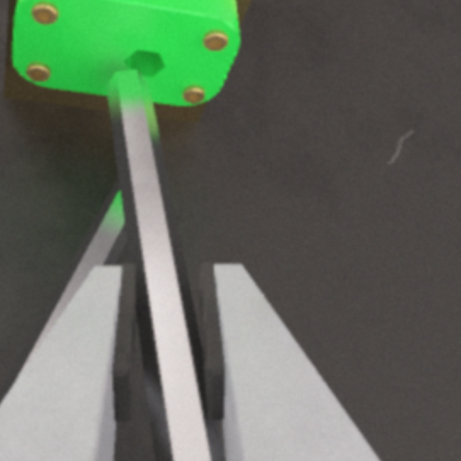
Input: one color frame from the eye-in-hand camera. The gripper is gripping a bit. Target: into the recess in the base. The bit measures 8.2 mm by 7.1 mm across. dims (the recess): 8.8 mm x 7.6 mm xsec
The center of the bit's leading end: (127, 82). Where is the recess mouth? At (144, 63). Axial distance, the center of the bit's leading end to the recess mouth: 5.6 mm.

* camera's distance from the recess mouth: 13.1 cm
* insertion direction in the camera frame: [-0.02, -0.76, 0.65]
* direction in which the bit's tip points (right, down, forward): [-0.17, -0.66, 0.73]
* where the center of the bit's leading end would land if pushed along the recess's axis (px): (128, 61)
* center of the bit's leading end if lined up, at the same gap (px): (144, 84)
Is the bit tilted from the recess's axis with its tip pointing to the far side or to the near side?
far side
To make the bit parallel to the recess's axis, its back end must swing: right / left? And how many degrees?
8° left
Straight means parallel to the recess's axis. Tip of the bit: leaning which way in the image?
Left
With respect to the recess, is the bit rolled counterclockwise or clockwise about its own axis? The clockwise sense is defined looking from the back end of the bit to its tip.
counterclockwise
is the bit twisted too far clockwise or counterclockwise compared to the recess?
counterclockwise
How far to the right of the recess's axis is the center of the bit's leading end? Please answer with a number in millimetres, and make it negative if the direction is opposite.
-3.4
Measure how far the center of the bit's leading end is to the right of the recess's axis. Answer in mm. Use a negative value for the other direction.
-3.4
